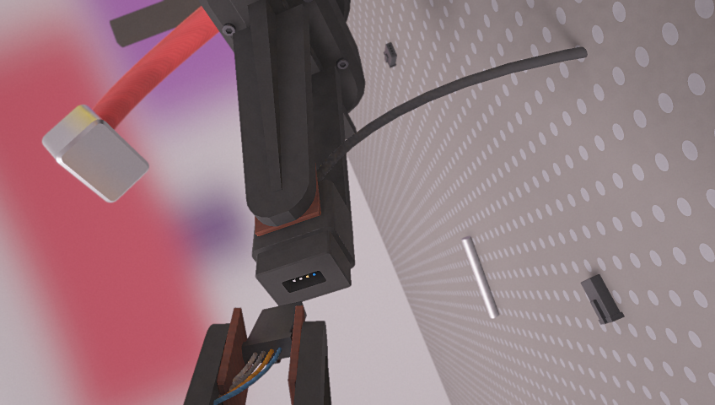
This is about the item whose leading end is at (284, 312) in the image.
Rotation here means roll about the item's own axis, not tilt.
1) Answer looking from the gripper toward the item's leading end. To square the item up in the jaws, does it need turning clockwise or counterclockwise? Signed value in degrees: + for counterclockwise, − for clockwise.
-14.3

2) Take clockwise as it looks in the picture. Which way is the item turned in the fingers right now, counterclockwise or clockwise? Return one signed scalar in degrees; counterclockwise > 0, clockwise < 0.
14.3

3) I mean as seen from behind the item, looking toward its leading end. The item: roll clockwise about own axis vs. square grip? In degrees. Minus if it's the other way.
-14.3

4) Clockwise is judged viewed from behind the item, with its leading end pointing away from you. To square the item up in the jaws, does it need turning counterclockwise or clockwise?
Clockwise
